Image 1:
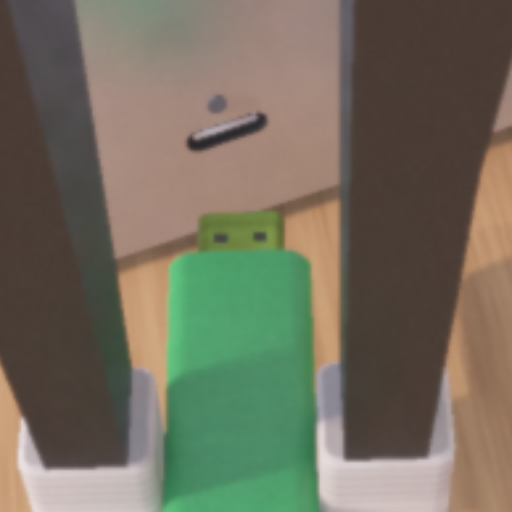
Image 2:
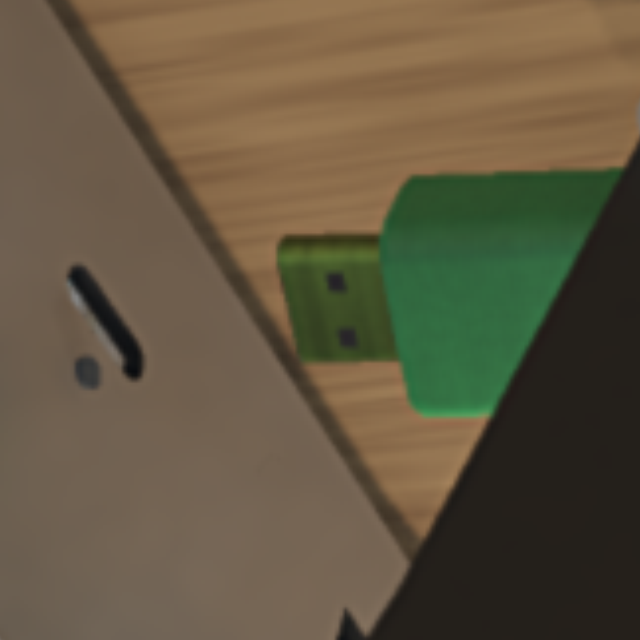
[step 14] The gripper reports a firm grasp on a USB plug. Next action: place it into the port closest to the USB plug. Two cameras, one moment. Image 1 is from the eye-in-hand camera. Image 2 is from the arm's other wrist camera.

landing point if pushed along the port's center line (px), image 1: (215, 135)
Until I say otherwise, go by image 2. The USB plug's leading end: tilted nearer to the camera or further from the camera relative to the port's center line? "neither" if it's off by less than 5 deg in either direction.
nearer
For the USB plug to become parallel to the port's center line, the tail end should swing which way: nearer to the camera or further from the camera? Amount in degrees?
8 deg nearer
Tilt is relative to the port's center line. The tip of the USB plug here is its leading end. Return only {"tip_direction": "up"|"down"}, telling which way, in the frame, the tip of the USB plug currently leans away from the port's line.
{"tip_direction": "up"}
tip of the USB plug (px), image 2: (291, 300)
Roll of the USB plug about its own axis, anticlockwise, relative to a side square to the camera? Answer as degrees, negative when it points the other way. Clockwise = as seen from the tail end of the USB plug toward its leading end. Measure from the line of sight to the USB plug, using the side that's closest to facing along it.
+31
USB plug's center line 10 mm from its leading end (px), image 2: (460, 295)
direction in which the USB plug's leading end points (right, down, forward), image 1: [-0.02, -0.83, 0.55]
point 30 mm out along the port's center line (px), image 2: (577, 219)
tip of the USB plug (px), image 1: (241, 218)
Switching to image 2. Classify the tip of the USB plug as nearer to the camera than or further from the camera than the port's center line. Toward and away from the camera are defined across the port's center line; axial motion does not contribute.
further
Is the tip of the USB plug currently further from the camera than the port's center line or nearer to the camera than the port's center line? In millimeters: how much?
1 mm further
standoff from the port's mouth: 12 mm
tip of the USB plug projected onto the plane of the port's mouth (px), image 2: (116, 338)
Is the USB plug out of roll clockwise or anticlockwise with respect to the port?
clockwise
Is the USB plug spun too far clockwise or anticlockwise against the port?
clockwise
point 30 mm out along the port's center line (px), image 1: (299, 363)
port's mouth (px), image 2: (106, 322)
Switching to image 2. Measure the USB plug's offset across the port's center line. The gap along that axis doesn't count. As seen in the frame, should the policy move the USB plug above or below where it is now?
Above
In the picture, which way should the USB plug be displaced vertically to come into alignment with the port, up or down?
Up
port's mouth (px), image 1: (227, 132)
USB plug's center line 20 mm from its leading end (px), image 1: (241, 392)
